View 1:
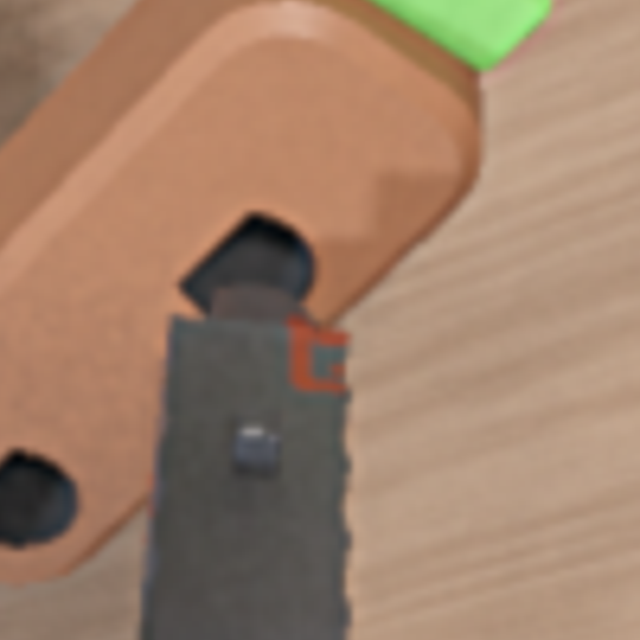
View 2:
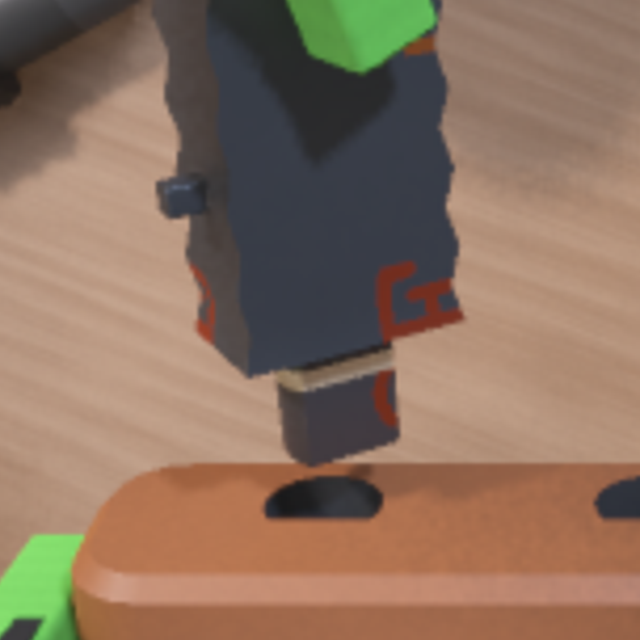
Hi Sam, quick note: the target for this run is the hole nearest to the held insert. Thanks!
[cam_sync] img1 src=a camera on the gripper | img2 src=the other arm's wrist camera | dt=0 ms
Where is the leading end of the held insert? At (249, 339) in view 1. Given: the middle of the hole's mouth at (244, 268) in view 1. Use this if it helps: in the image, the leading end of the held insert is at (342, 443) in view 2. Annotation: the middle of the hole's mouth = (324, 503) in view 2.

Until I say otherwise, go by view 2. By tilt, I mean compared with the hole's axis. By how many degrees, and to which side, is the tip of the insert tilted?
2° to the right
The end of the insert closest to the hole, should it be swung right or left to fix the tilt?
It should be swung left.
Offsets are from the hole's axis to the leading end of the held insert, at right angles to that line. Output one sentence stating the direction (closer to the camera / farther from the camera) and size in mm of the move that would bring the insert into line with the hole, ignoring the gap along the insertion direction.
Move it 1.6 mm closer to the camera.
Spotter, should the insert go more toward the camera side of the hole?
Yes
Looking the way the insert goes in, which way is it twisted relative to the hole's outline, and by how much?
Counterclockwise, 32°
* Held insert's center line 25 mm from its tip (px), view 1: (239, 591)
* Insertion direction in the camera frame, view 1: [-0.04, -0.62, 0.78]
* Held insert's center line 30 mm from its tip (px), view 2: (305, 89)
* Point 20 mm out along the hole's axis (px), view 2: (308, 277)
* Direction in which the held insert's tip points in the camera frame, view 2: [0.04, 0.92, 0.40]
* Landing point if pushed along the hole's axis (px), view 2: (345, 492)
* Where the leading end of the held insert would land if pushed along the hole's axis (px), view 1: (252, 296)
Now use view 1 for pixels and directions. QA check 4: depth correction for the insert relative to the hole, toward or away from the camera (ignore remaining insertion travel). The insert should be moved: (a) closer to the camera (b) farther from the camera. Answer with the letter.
a
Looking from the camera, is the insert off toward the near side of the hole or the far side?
Far side
